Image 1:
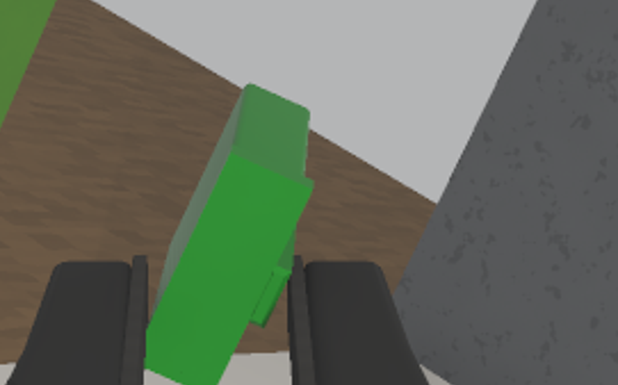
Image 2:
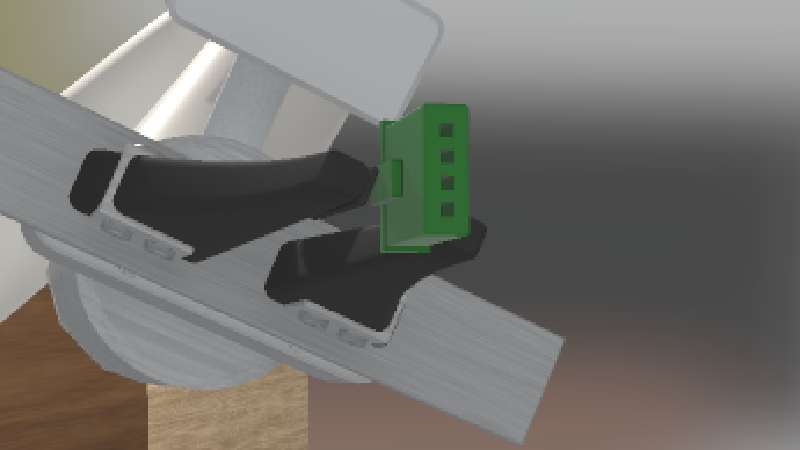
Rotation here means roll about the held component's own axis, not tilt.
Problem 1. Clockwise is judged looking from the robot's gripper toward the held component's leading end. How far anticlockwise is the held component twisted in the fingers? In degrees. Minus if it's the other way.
-24.1

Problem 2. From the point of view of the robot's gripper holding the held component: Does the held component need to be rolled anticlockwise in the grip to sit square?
Yes

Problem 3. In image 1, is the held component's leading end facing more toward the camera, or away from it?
Away

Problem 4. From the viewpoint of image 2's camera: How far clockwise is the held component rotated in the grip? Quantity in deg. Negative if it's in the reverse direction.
-24.1

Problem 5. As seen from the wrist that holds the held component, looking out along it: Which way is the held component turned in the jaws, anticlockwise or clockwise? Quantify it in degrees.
24.1° clockwise
